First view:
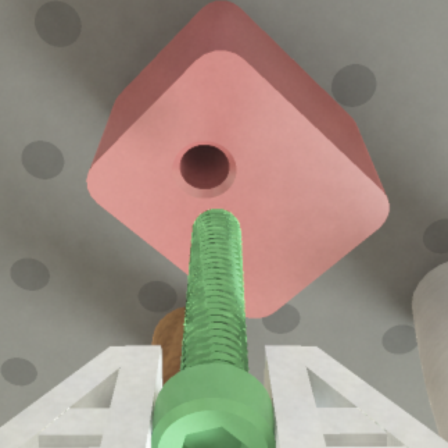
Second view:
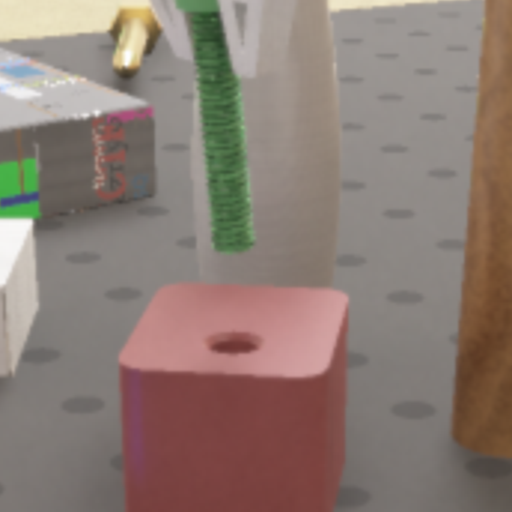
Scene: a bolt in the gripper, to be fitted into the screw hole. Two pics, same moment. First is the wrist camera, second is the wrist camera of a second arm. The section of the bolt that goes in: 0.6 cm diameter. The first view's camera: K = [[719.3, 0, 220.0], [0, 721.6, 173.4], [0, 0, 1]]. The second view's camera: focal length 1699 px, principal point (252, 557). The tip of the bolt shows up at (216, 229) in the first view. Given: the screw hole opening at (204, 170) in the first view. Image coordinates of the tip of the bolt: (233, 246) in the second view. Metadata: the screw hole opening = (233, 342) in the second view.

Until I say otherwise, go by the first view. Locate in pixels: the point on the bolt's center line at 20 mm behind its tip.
(215, 323)
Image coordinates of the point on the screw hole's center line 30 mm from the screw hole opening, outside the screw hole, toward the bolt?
(196, 306)
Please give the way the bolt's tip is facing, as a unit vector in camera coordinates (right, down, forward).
[0.00, -0.37, 0.93]
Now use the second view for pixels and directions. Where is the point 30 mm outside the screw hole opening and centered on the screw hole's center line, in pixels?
(230, 126)
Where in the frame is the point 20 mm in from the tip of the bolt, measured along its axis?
(220, 100)
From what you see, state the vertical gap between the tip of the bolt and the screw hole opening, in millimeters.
13
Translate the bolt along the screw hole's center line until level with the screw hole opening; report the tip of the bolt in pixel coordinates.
(234, 336)
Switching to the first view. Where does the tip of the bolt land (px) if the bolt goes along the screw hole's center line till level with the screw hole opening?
(217, 179)
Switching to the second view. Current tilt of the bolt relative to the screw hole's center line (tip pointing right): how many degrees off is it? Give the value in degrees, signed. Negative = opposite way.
4
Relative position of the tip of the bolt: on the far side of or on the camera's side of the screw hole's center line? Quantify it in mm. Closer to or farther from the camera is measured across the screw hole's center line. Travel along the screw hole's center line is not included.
2 mm to the far side
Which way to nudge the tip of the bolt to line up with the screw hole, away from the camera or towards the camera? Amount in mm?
2 mm towards
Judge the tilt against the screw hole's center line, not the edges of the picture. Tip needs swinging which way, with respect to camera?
Toward the camera.
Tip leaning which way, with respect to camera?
Away from the camera.
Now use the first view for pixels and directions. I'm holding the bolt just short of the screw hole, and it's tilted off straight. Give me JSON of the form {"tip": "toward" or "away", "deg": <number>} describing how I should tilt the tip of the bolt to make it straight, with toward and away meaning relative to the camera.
{"tip": "toward", "deg": 5}
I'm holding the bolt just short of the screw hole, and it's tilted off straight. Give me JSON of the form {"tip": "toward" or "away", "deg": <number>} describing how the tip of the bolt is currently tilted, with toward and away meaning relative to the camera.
{"tip": "away", "deg": 5}
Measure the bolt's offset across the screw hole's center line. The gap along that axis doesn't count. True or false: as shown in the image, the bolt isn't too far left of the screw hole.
True
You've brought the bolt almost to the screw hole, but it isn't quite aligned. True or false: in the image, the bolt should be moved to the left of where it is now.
True
